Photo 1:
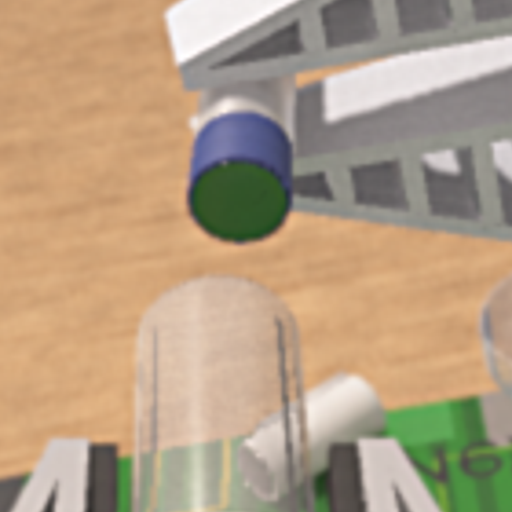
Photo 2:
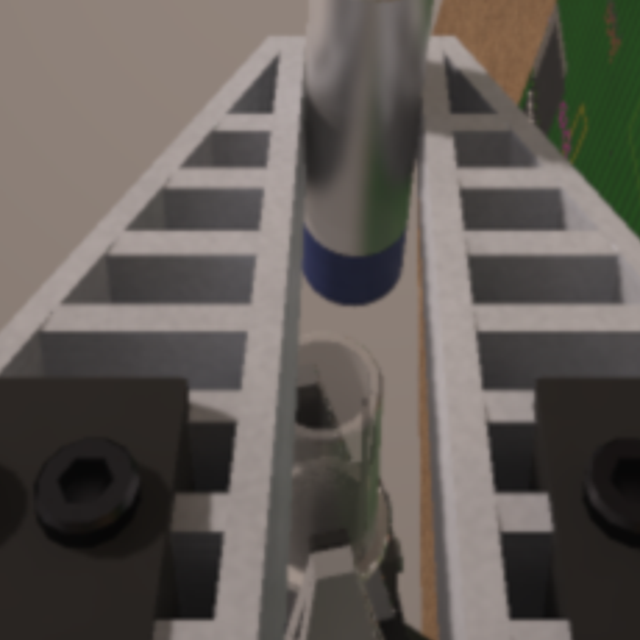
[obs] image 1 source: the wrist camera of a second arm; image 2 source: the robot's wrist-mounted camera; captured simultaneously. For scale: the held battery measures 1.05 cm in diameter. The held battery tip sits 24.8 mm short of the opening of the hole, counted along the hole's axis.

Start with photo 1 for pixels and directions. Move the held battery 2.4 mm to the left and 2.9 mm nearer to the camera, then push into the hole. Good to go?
No. Tilt the held battery's back end 4° to the left, pivoting on its tip. Then make that move, and guide it straight in.
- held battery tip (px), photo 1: [238, 202]
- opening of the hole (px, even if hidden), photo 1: [218, 339]
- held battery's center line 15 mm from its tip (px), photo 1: [244, 124]
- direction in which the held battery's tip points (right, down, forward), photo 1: [-0.05, 0.46, -0.88]
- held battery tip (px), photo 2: [352, 263]
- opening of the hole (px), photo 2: [322, 384]
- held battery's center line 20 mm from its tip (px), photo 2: [360, 139]
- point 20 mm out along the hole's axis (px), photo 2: [321, 276]
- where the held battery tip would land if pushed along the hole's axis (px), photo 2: [349, 399]
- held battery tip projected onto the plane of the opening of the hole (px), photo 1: [246, 363]
